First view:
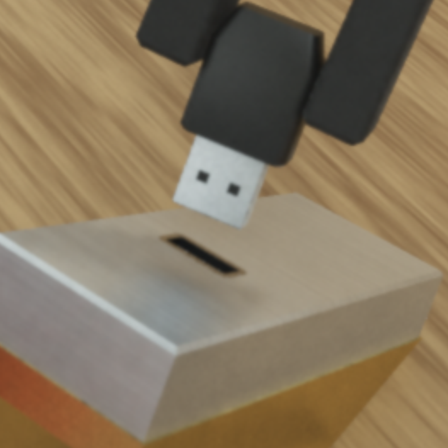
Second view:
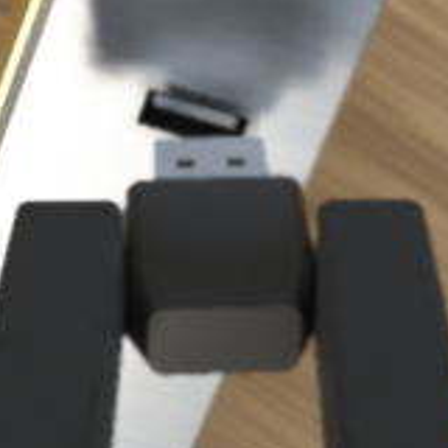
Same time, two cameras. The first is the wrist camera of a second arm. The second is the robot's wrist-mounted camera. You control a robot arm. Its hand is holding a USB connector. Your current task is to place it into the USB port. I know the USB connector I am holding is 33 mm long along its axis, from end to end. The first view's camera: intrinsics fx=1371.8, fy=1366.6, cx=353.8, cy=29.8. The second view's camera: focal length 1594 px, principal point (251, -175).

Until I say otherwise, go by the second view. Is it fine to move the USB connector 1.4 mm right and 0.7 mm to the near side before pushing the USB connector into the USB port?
No. That move goes the wrong way. Turn the USB connector 20° clockwise, as seen from its tail end. Move the USB connector 1.4 mm left and 0.7 mm to the near side. Then guide it straight in.

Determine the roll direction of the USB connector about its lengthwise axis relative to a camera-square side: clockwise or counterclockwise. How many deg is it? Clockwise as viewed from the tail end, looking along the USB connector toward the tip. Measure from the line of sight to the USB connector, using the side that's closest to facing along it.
clockwise, 5°

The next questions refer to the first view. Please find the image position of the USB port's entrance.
(202, 255)

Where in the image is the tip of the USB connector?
(209, 212)

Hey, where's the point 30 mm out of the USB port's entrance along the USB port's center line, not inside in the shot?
(267, 82)

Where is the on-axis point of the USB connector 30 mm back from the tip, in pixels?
(274, 38)

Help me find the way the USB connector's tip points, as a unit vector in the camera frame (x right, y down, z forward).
[-0.35, 0.92, 0.15]

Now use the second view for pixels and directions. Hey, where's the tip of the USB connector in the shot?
(208, 155)

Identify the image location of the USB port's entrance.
(192, 121)

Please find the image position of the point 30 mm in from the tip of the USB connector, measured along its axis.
(222, 318)

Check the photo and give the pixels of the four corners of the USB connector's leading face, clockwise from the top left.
(152, 138), (263, 135), (262, 172), (152, 175)

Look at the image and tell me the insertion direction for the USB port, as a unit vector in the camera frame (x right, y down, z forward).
[-0.07, -0.29, 0.95]

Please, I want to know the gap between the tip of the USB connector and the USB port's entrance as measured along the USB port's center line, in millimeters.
6.8 mm

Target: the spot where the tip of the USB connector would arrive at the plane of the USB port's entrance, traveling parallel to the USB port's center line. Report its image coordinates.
(205, 125)

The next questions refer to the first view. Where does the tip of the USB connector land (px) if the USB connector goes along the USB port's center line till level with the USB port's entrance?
(195, 251)
